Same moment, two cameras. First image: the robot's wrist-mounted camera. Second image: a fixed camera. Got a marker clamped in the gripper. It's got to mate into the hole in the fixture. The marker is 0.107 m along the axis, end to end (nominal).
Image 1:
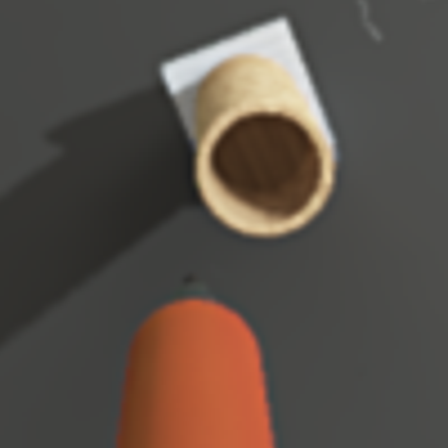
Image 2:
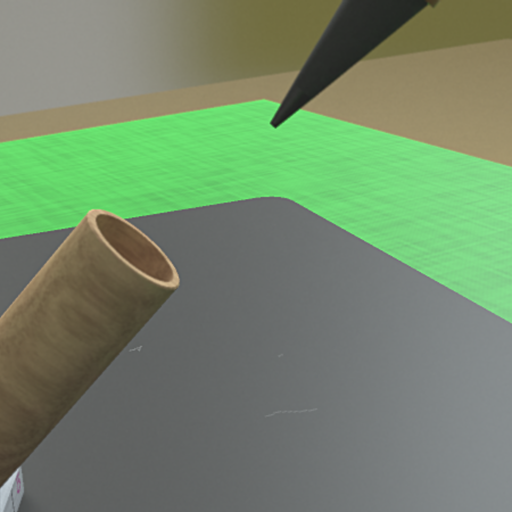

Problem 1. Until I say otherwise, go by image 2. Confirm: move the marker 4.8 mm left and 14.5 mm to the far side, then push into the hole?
Yes. It's already straight, so go ahead.
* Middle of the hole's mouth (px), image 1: (264, 168)
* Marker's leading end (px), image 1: (192, 279)
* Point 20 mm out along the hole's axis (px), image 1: (272, 194)
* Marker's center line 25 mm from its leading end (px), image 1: (193, 338)
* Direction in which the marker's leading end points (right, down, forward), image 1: [0.01, -0.02, 1.00]
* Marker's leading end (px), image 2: (272, 125)
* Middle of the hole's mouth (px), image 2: (135, 247)
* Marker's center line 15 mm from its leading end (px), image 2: (325, 64)
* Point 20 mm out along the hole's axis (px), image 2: (196, 176)
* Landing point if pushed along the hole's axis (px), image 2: (138, 280)
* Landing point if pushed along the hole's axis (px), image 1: (191, 212)
